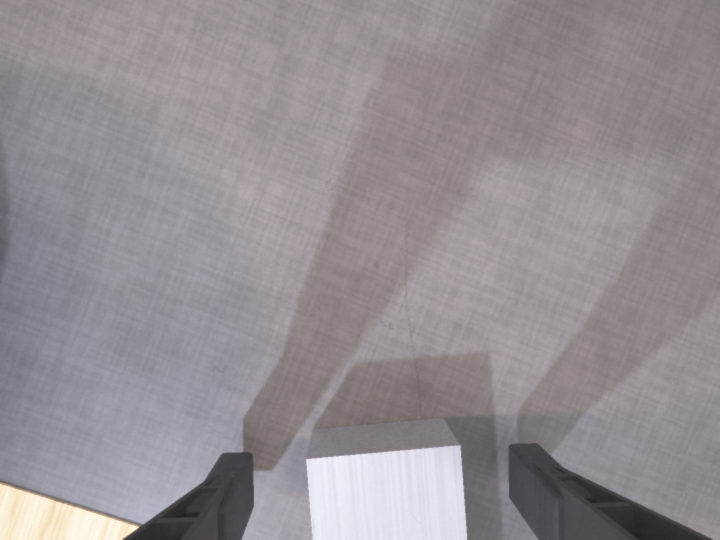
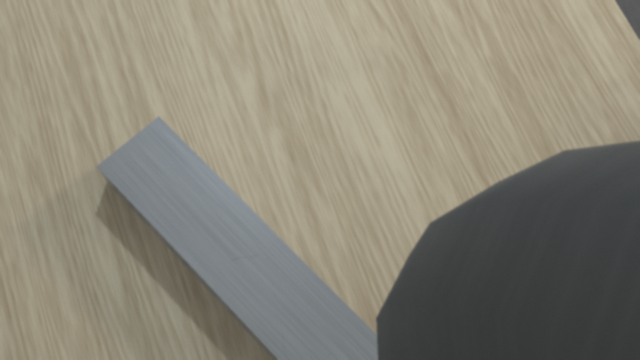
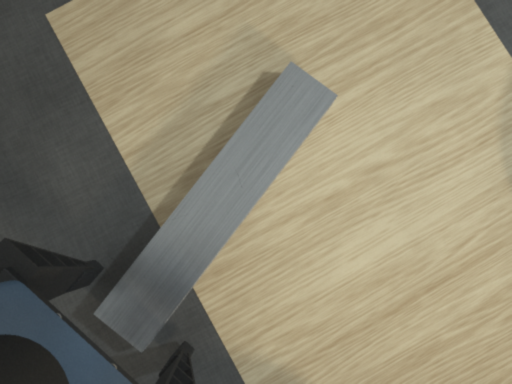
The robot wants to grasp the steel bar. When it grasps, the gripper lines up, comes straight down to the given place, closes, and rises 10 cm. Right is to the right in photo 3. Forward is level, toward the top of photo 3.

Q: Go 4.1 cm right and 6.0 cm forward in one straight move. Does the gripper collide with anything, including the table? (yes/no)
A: no
